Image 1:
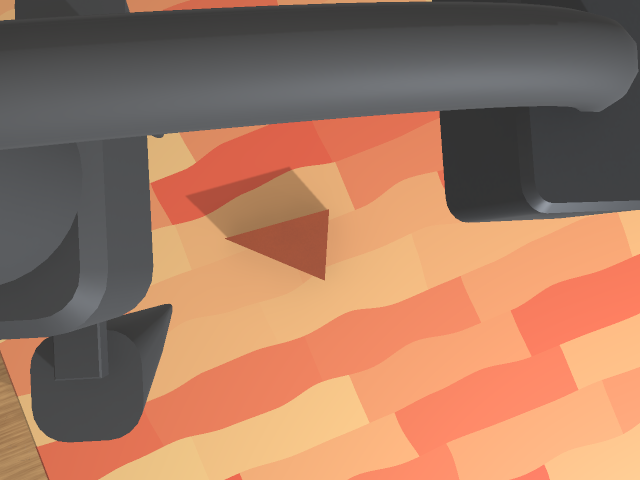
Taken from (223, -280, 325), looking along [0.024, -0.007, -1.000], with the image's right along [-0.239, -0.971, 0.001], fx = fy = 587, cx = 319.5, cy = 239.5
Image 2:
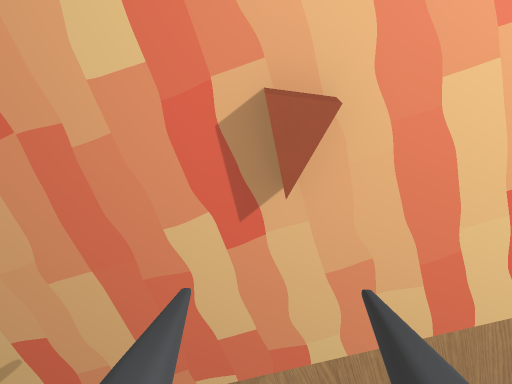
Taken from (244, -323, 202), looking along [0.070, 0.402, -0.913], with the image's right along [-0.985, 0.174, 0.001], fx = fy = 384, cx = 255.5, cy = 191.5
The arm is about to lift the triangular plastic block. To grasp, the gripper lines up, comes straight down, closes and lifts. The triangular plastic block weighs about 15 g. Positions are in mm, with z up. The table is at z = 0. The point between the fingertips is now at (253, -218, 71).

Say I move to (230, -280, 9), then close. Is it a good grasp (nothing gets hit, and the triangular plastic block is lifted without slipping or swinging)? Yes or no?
Yes

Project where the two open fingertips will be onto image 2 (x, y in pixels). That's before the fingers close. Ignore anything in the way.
(226, 107) and (370, 108)

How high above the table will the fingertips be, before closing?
9 mm
